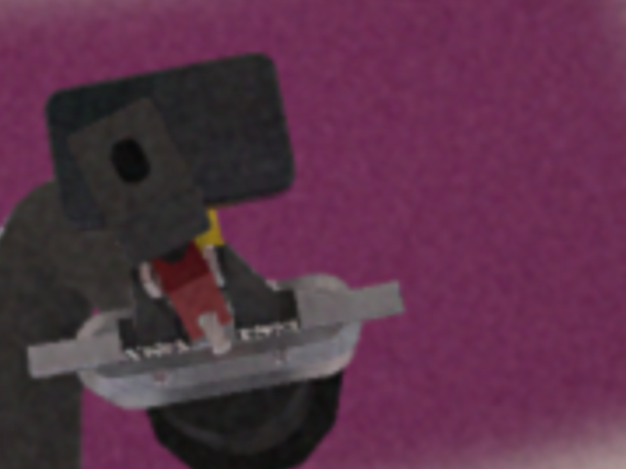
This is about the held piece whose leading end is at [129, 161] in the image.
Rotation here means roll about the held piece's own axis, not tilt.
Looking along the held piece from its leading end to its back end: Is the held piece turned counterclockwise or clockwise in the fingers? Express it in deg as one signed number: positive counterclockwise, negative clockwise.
18
